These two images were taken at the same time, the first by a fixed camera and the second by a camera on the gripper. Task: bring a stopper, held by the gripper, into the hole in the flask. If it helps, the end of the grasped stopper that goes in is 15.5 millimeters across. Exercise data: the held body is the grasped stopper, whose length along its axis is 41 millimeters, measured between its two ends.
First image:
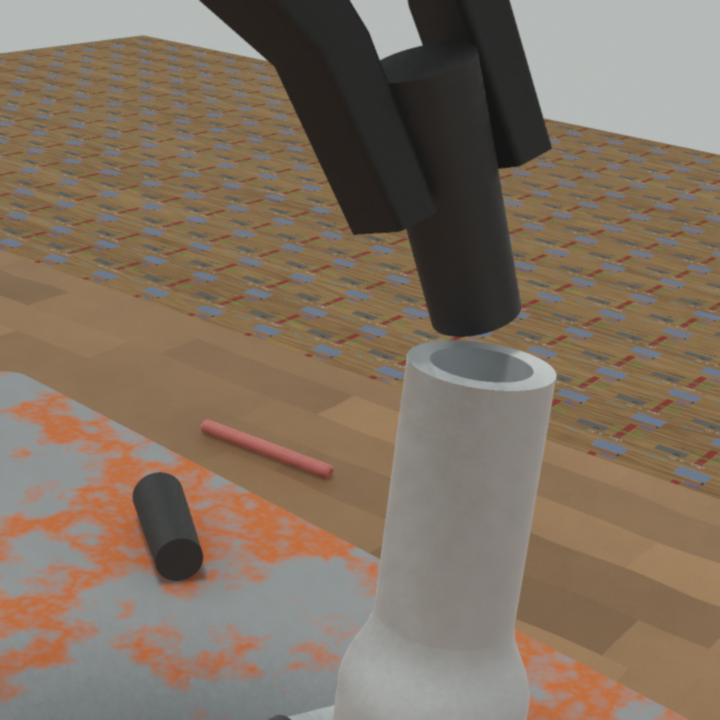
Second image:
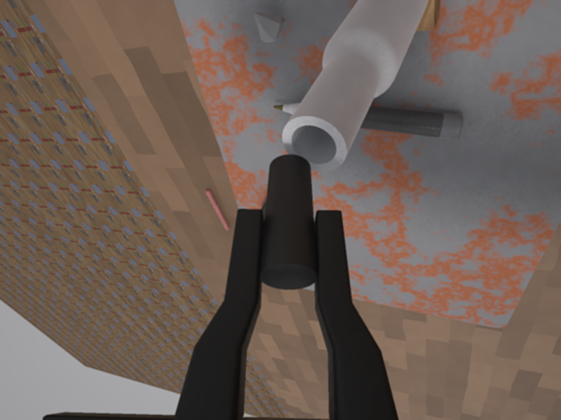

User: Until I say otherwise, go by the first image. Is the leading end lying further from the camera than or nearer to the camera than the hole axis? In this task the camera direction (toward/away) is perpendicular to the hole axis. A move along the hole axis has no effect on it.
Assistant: further
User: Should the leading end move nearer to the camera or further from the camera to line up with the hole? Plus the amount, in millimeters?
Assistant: nearer, 10.8 mm
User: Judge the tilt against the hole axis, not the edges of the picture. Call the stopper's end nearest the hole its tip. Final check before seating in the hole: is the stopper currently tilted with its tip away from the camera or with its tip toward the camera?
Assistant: It is tilted with its tip 12.5° away from the camera.
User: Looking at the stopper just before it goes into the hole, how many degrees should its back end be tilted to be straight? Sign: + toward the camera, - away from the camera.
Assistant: -12.5°
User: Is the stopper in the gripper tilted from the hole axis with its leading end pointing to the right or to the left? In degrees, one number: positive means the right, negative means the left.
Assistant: +18.3
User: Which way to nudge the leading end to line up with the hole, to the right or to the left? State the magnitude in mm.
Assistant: right, 1.9 mm
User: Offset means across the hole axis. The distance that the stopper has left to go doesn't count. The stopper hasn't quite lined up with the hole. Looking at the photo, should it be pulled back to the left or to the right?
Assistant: It should be pulled back to the right.
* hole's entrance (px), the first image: (481, 364)
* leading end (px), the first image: (476, 314)
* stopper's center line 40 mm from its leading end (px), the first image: (422, 70)
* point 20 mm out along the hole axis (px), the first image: (500, 235)
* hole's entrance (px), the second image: (313, 145)
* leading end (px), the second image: (290, 168)
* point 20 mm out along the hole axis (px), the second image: (290, 185)
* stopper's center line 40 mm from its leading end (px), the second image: (288, 273)
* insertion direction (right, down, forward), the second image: [0.39, -0.70, 0.60]
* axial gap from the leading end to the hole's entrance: 4.6 mm
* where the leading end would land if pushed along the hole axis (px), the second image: (294, 160)
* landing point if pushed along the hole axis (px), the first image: (472, 341)
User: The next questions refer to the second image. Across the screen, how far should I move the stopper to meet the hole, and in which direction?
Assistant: 2.9 mm to the right
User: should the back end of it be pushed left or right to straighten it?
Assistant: left
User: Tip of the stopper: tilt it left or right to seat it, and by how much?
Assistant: Right by 21.8°
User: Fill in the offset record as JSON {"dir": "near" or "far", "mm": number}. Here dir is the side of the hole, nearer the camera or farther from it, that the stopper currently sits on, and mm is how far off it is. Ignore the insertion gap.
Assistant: {"dir": "far", "mm": 10.6}
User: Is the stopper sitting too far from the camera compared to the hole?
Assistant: Yes
